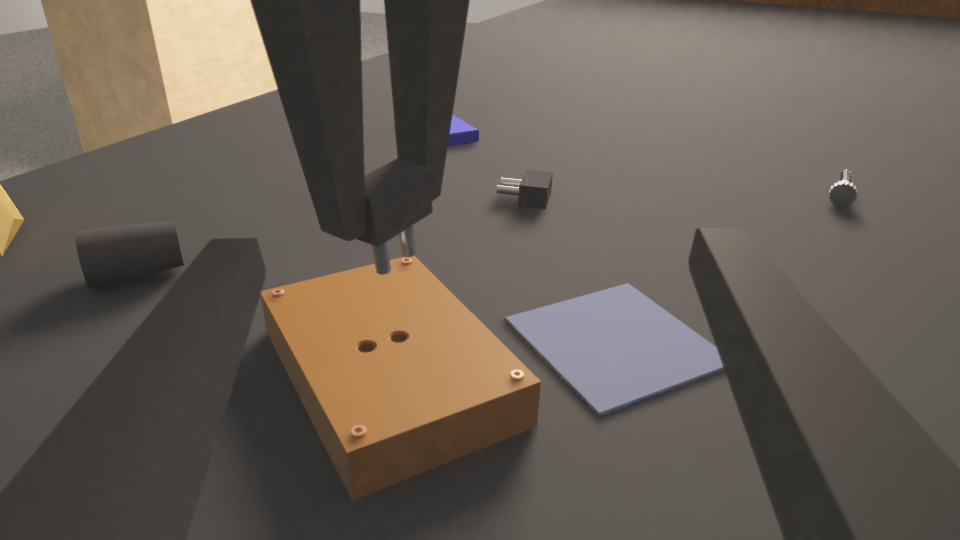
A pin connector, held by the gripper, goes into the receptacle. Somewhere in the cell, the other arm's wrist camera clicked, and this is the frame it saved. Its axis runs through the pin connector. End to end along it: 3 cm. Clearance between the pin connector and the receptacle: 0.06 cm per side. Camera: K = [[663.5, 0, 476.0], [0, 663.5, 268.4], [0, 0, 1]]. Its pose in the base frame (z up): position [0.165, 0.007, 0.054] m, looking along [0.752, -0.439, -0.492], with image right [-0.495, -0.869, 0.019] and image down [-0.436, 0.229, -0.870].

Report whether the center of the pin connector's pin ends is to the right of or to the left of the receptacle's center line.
right
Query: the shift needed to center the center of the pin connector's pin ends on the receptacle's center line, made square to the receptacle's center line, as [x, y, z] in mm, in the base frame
[4.1, 4.8, 0.0]
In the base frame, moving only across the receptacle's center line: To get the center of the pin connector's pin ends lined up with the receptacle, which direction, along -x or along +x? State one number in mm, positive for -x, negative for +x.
-4.1
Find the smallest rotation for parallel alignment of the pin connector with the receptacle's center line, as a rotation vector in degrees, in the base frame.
[6, 0, 0]
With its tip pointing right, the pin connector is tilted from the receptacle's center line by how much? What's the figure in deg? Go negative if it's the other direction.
5
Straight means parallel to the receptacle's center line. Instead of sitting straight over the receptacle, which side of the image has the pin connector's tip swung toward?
Right
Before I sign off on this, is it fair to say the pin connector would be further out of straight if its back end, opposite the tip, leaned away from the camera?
No
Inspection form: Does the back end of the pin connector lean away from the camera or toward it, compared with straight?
The back end leans 2° toward the camera.
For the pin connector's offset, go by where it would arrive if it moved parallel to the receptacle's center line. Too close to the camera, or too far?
Too close.
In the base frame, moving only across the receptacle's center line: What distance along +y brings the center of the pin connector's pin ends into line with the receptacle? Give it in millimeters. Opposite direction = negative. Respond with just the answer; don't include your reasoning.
4.8
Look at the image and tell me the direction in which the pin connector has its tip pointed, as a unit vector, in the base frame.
[0.00, -0.10, -1.00]
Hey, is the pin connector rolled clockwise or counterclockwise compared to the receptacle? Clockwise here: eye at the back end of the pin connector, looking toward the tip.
counterclockwise
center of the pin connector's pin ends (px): (396, 261)
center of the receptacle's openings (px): (382, 341)
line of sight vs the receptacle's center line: 55°
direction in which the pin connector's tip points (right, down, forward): [0.06, 0.84, 0.53]
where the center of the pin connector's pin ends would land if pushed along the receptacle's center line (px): (400, 343)
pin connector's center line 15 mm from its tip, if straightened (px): (394, 219)
